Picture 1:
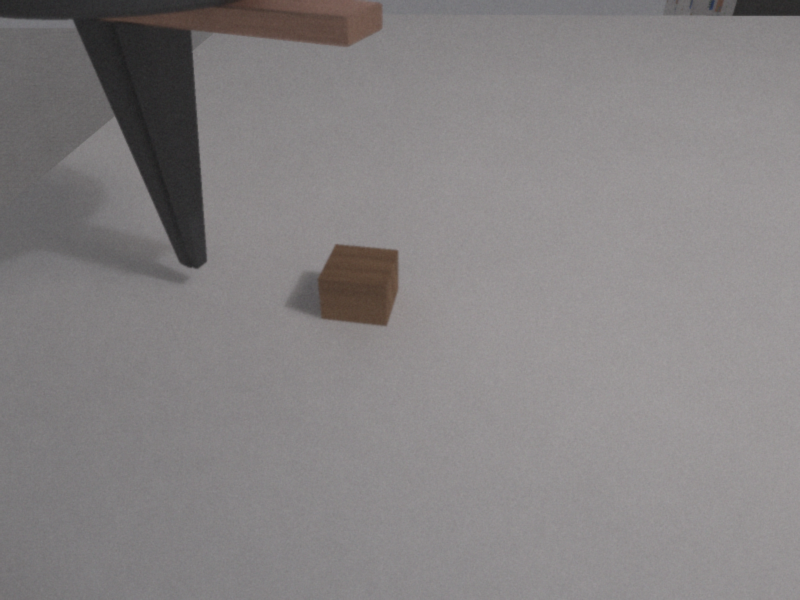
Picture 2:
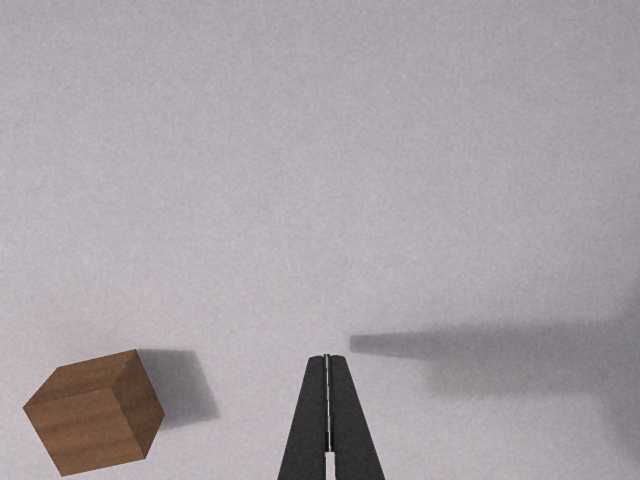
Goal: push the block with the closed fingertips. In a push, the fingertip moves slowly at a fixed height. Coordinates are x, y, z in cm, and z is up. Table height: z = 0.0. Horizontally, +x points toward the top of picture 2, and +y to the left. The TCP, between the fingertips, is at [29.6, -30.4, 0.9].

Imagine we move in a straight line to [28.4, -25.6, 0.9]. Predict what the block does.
It slides along with almost no turn.

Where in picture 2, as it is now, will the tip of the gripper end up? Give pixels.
[127, 406]
